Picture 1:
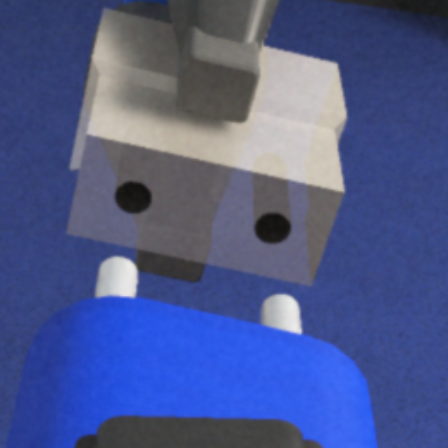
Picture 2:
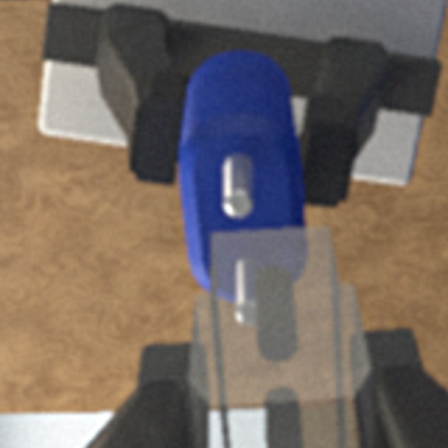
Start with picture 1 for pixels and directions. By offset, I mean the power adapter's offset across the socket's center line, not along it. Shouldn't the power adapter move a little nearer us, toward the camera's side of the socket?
No

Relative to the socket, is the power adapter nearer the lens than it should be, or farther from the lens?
Nearer

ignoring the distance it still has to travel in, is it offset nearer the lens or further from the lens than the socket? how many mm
nearer the lens, 4.4 mm

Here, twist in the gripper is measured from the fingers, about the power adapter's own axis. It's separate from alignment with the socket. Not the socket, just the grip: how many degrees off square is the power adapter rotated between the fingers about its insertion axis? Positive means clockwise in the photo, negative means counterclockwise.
14°
